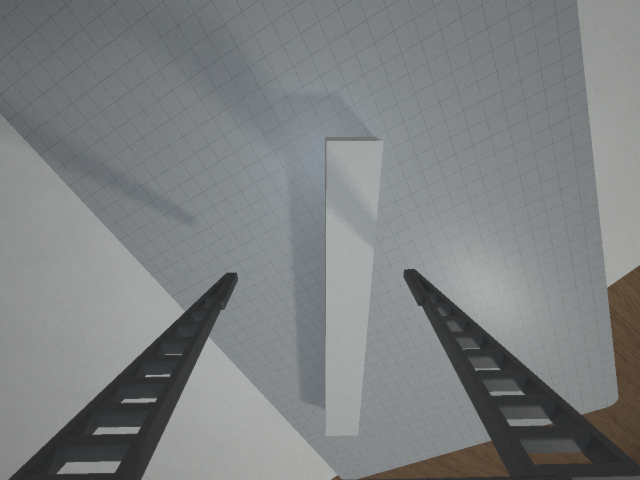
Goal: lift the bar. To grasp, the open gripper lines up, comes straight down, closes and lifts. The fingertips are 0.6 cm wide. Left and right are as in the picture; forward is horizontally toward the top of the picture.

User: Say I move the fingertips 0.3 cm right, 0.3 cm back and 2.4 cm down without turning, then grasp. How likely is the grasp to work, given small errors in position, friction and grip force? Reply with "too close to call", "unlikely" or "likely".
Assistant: likely

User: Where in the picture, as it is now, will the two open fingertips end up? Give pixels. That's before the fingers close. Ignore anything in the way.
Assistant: [251, 262] and [398, 259]

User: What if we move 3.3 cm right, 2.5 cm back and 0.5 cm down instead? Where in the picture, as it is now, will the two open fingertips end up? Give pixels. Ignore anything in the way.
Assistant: [290, 301] and [443, 298]

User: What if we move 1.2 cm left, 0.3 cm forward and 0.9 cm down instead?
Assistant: [223, 265] and [382, 262]
